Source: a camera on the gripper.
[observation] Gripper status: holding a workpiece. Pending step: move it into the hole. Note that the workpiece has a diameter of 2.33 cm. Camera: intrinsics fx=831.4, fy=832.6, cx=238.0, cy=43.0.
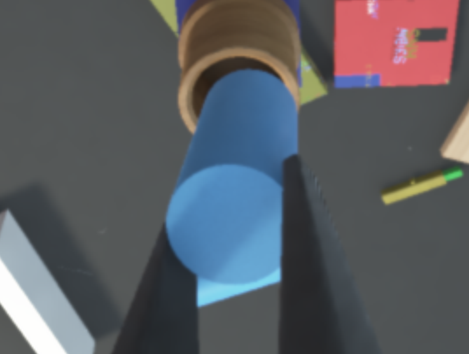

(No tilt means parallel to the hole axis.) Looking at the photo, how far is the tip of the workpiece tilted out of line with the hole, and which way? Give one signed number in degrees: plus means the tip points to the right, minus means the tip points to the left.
4°
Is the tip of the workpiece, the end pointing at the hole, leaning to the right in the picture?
Yes
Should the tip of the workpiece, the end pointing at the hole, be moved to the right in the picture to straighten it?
No
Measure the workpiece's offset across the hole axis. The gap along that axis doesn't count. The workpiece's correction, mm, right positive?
-2.7 mm
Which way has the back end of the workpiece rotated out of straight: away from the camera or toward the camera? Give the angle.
Toward the camera, 12°
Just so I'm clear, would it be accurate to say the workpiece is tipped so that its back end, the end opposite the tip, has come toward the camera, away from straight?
Yes
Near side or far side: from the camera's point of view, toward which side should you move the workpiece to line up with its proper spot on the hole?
Far side
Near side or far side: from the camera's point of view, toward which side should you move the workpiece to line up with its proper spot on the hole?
Far side
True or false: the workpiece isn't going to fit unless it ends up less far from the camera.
False
